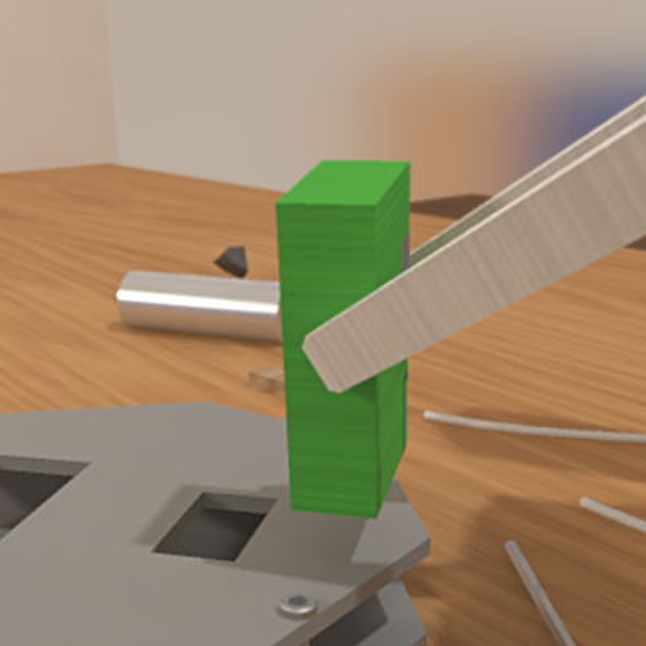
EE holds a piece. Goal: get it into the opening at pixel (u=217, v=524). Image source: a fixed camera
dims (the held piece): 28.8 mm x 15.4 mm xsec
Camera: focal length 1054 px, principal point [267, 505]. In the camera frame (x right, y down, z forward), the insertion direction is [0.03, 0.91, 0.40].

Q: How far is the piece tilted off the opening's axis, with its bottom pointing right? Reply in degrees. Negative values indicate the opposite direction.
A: 2
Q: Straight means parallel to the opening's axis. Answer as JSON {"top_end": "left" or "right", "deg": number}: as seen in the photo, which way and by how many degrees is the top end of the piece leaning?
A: {"top_end": "left", "deg": 2}
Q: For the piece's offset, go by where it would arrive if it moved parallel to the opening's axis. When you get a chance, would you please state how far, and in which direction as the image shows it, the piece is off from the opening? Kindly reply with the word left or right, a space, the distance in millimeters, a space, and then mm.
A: right 26.0 mm
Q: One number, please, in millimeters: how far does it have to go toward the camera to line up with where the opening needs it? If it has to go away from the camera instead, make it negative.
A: -8.9 mm
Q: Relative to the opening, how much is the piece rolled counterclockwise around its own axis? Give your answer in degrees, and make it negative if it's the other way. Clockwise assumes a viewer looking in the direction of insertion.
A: -1
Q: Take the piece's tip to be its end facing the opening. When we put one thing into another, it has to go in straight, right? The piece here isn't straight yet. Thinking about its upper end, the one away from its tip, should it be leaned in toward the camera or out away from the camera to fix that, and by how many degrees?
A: Out away from the camera, 6 degrees.
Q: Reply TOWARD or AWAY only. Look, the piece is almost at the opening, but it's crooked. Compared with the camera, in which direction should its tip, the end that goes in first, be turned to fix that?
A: TOWARD
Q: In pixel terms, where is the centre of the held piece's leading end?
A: [351, 476]
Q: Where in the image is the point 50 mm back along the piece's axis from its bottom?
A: [347, 206]
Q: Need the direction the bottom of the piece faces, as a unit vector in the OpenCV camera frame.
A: [0.05, 0.86, 0.50]
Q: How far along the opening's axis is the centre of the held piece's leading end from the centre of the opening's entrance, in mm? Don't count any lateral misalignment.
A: 13.4 mm
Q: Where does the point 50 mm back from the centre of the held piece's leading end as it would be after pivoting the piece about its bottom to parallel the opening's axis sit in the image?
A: [353, 199]
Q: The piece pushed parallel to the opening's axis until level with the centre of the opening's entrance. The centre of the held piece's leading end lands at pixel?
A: [351, 540]
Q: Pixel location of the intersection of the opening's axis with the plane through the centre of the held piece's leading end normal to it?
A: [214, 461]
